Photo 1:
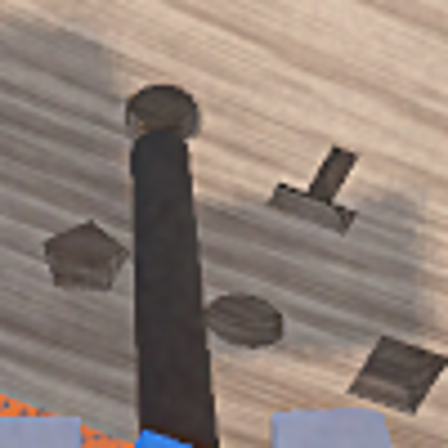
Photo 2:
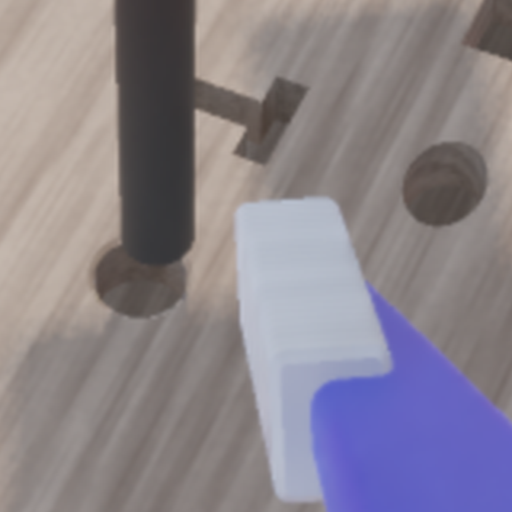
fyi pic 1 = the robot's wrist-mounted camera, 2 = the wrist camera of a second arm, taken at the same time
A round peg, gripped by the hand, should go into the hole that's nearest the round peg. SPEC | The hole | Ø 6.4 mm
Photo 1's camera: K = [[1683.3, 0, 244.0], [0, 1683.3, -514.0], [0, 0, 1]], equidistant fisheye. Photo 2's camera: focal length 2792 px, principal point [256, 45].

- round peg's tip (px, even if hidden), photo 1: [159, 152]
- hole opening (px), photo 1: [162, 118]
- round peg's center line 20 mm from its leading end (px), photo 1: [167, 270]
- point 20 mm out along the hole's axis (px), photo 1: [167, 229]
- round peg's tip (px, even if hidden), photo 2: [157, 241]
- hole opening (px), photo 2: [140, 275]
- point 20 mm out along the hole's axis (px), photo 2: [137, 86]
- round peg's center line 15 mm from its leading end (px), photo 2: [156, 96]
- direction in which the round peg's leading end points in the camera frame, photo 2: [-0.02, 0.66, 0.76]
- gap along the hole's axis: 4 mm
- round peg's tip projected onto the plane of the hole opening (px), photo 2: [158, 278]
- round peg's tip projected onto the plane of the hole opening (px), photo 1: [158, 131]

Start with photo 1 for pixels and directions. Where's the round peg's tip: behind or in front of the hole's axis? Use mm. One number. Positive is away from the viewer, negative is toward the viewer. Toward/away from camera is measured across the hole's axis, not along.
1

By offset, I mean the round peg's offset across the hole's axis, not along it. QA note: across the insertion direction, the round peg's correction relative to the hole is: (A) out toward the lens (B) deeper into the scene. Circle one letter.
A

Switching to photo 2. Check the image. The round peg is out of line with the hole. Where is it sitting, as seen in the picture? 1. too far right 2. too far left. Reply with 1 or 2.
1

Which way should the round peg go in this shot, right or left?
It should go left.
